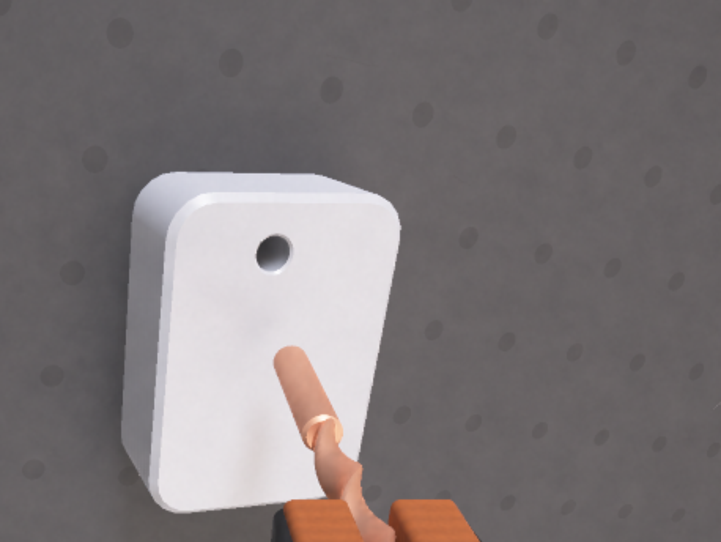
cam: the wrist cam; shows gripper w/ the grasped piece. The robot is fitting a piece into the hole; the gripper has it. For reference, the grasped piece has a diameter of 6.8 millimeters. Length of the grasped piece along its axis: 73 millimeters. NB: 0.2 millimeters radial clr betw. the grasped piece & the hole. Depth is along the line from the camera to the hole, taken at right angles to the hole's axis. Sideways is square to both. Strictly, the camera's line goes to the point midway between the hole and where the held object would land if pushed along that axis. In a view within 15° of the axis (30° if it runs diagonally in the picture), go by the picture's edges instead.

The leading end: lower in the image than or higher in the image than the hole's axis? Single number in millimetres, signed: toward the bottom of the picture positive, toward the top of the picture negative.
15.0
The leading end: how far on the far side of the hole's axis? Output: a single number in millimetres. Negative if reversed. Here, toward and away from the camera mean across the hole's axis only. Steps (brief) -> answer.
Leading end at [289, 360], hole at [274, 254]
Gap along the axis ≈ 8.5 mm
Pushed straight in, it lands at [272, 345]
Its miss has a component of 51.7 px to the far side
Scale that way ≈ 4.24 px/mm
Offset = 51.7 / 4.24 = 12.2 mm
=> 12.2
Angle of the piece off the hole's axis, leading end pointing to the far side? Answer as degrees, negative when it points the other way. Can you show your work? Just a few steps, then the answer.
Leading end at [289, 360]
50 mm back along its center line: [347, 489]
If it were straight, that would be at [437, 482]
The difference has a component of 56.8 px to the near side
At about 5.13 px/mm, that's 56.8 / 5.13 = 11.1 mm
Its rear end leans asin(11.1 / 50) = 13° that way, so its leading end points to the far side
=> 13
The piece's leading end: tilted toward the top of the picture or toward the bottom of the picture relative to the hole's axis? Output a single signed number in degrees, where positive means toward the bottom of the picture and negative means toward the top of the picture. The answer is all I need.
-9
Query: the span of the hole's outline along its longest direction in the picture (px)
38
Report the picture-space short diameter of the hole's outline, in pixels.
32
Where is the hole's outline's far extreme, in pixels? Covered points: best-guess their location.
[286, 264]
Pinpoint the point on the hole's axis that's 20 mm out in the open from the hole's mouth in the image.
[321, 282]
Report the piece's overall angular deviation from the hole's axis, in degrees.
16
